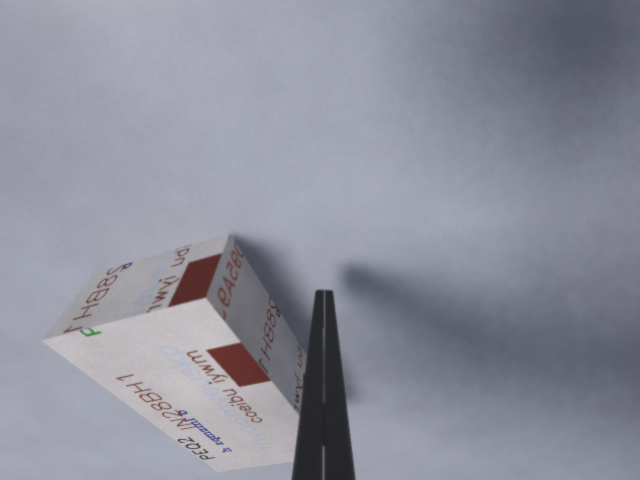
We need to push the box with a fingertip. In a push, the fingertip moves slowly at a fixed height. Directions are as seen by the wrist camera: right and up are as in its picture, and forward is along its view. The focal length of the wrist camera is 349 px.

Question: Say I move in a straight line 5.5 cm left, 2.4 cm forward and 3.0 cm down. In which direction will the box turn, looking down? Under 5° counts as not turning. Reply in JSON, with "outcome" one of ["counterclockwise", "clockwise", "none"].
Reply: {"outcome": "counterclockwise"}

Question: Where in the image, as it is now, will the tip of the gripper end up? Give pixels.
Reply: (155, 381)

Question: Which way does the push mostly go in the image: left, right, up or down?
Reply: left
